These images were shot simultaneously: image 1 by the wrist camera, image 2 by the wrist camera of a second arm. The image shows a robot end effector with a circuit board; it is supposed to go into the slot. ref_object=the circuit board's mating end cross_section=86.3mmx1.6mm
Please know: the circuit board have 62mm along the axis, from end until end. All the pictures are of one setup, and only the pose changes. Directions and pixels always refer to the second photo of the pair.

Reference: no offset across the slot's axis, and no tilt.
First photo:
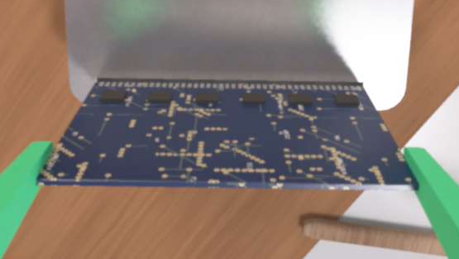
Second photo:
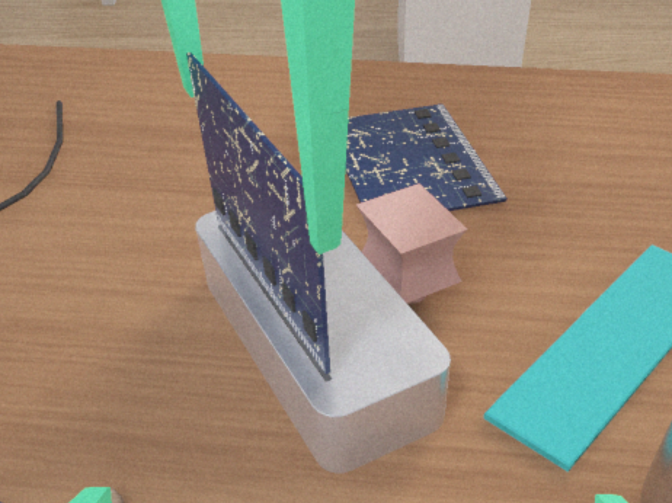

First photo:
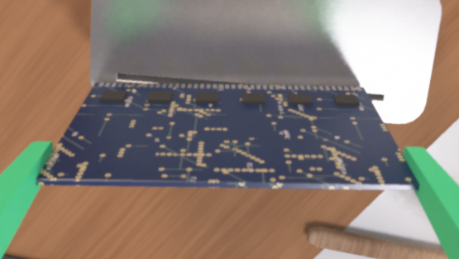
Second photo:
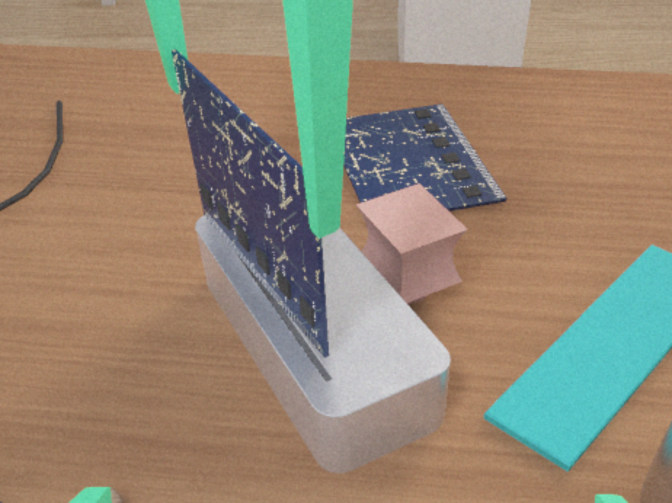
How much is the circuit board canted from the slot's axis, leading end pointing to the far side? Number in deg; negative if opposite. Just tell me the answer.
0
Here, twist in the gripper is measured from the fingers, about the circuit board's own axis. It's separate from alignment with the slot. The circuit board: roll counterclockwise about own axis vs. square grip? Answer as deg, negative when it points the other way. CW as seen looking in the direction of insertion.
0
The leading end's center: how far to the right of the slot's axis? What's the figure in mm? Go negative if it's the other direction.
-2.0
